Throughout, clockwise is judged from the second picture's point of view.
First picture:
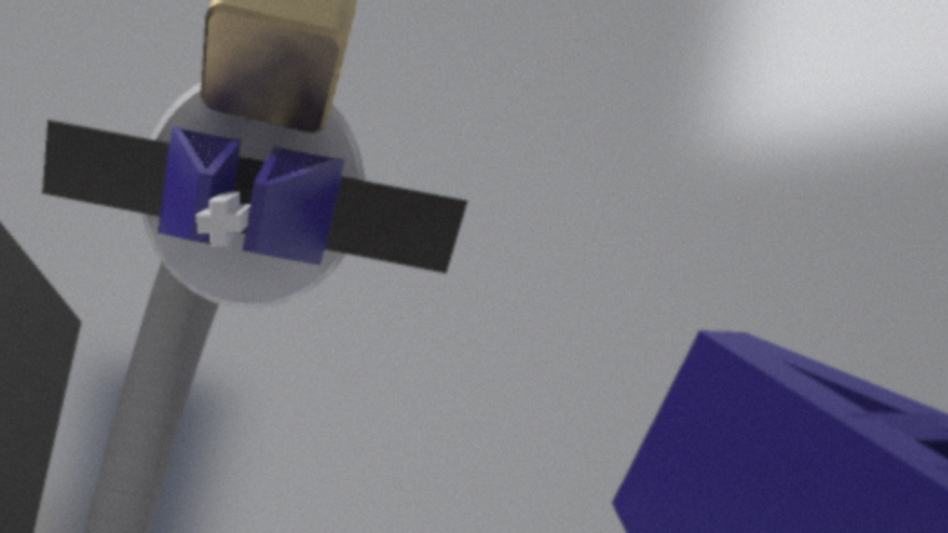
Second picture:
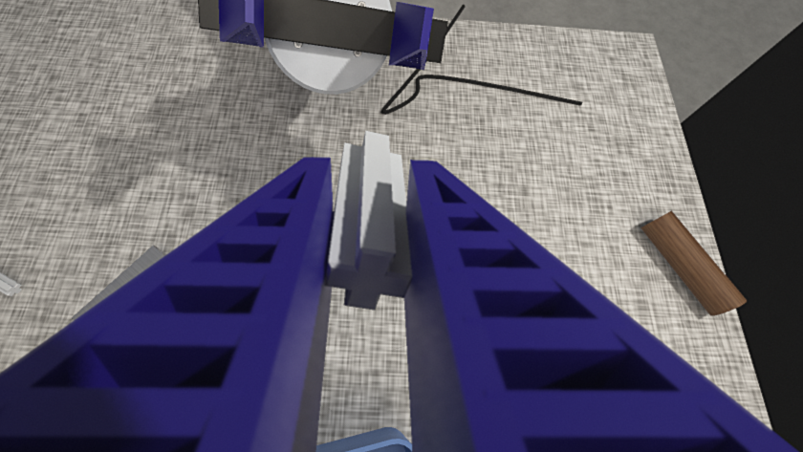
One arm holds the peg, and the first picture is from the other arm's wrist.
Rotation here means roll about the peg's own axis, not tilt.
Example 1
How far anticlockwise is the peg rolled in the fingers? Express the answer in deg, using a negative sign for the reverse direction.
-11.7
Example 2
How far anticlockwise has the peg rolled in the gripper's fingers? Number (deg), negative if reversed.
-11.7
